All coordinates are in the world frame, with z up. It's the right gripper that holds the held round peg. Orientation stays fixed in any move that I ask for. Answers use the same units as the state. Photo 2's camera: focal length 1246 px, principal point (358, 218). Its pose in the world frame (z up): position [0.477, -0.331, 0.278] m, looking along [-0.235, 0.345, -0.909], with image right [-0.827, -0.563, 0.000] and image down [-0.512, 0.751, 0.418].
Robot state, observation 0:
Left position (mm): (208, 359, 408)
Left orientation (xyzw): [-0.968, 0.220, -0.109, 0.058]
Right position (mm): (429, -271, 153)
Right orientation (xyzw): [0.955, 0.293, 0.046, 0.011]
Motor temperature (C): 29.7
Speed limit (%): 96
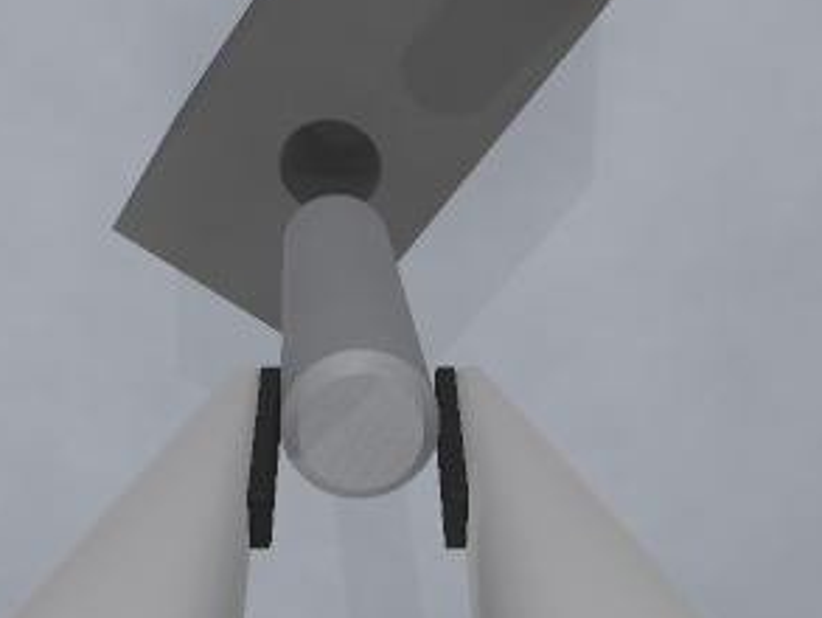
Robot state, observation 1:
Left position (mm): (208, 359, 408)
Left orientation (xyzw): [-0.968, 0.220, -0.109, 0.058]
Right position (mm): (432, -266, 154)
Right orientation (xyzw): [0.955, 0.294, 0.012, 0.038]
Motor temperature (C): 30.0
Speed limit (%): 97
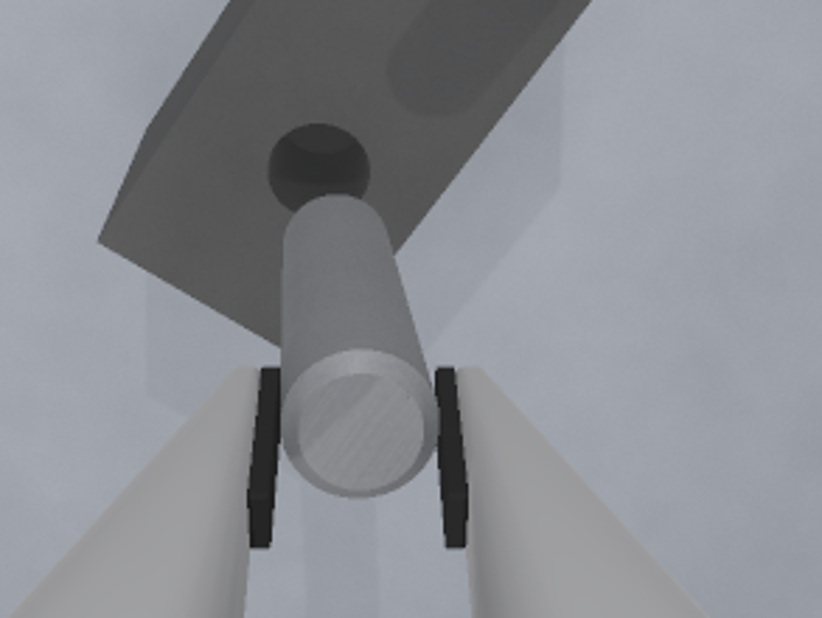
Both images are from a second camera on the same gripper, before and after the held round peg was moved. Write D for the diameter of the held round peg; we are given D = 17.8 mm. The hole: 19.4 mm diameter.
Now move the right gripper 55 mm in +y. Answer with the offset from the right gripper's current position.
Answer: (0, 55, 0)

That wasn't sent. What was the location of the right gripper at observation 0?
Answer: (429, -271, 153)

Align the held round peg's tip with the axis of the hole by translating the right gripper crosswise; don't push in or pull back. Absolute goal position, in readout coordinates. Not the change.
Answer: (436, -266, 154)
